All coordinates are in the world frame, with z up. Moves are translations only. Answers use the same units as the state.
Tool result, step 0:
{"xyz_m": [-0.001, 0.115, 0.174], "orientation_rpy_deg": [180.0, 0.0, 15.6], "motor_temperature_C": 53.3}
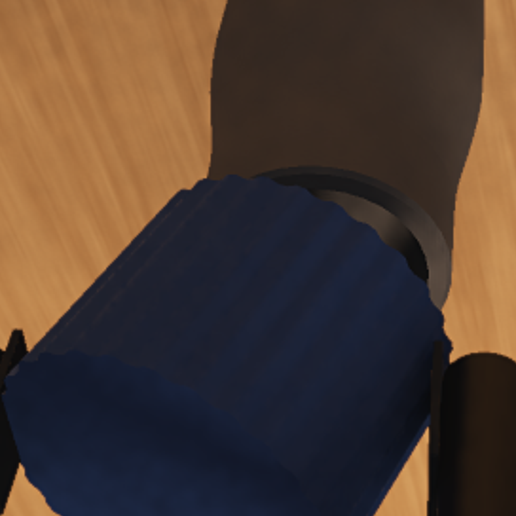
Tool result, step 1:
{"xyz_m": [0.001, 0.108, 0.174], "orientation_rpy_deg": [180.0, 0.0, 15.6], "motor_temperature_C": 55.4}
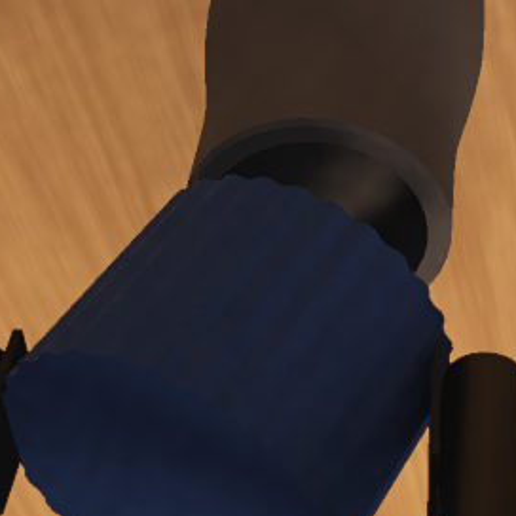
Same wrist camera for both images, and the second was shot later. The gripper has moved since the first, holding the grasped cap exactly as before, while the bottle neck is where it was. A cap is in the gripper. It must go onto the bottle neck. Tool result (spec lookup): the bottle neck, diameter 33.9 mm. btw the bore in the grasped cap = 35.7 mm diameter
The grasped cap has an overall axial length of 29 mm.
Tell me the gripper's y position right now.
0.108
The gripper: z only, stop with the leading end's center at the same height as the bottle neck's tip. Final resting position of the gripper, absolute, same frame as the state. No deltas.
[0.001, 0.108, 0.157]
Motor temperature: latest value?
55.4 C
